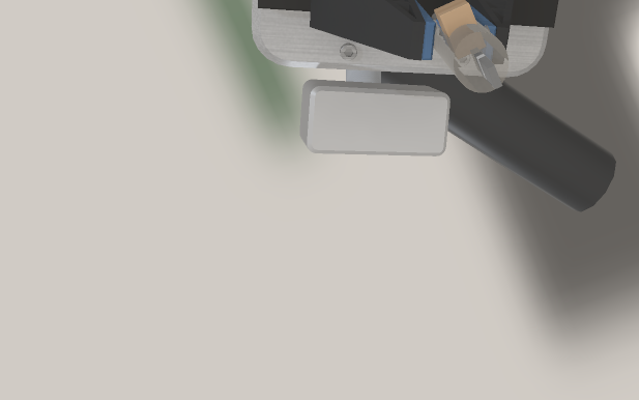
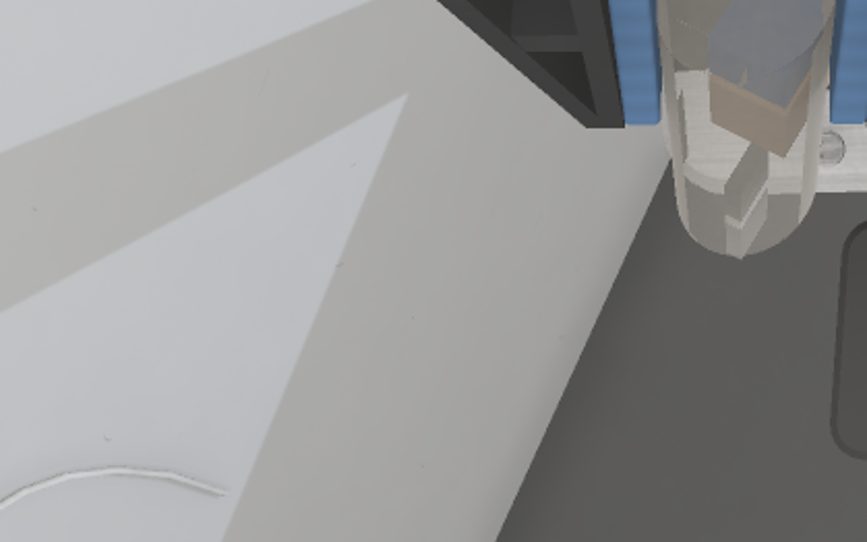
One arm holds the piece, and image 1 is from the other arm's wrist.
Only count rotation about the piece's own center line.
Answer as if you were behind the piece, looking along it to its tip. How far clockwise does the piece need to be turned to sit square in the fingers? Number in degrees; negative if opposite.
-29
